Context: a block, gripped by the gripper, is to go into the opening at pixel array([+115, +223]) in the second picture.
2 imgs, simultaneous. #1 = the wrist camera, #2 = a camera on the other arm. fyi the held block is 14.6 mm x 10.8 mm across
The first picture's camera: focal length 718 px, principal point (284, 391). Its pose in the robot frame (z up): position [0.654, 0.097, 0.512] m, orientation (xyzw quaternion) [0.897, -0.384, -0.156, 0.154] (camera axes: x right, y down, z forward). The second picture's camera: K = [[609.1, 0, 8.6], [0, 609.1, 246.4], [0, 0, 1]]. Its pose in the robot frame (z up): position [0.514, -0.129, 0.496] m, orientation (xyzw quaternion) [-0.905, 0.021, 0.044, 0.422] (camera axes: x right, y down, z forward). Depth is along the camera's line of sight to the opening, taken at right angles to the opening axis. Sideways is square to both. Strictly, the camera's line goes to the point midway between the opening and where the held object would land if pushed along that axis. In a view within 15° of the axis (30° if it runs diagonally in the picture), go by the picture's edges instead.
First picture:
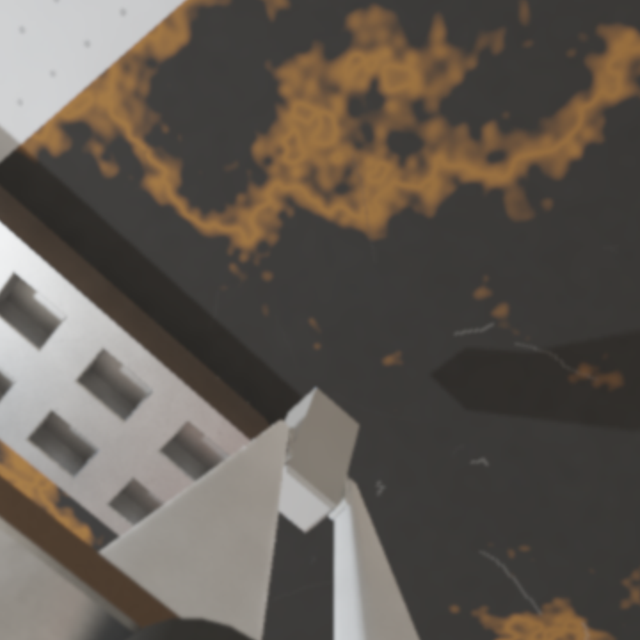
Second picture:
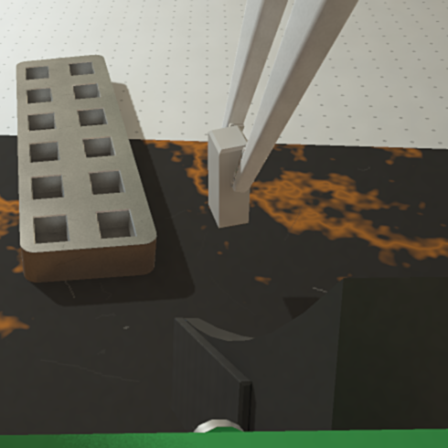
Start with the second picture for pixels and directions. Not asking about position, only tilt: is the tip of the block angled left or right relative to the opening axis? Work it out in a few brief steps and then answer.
Tip at (227, 215)
30 mm back along its center line: (229, 149)
If it were straight, that would be at (239, 147)
The difference has a component of 10.0 px left
At about 3.01 px/mm, that's 10.0 / 3.01 = 3.3 mm
Its rear end leans asin(3.3 / 30) = 6° that way, so its tip points right
Answer: right
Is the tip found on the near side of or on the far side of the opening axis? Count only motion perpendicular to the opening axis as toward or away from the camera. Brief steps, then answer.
The second picture: tip at (227, 215), opening at (115, 223)
The first picture: tip at (324, 416), opening at (196, 456)
Let g be the gap along the axis, d the offset away from the second picture's camera, and s the offset to the right in the second picture
s ≈ 42.9 mm
In the second picture it looks 3.6 mm out along the axis: 0.79 g + 0.61 d - 0.07 s = 3.6
In the first picture it looks 23.1 mm across the axis (right is positive): -0.89 d + 0.46 s = 23.1
Solving: g = 11.3 mm, d = -3.8 mm
Answer: near side
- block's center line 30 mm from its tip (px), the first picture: (300, 487)
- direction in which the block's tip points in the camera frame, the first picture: [0.22, -0.48, 0.85]
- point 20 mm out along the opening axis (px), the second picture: (116, 183)
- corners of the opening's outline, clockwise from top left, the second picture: (96, 212), (128, 209), (135, 235), (101, 238)
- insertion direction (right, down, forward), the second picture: [0.10, 0.76, 0.64]
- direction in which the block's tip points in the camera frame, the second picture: [0.22, 0.73, 0.64]
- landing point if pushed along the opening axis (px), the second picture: (224, 237)
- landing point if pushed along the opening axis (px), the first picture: (329, 399)
